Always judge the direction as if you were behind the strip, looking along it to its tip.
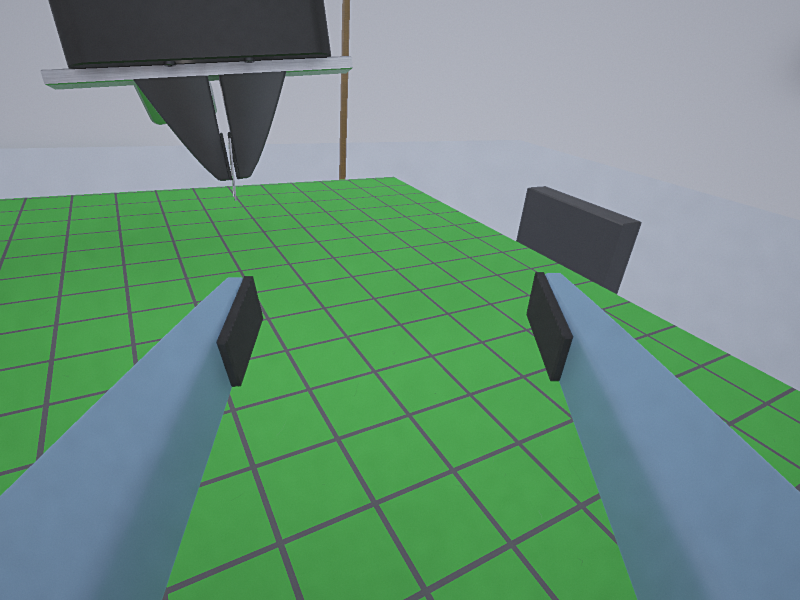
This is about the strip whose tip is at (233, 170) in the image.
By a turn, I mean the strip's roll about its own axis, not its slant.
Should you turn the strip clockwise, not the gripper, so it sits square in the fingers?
yes
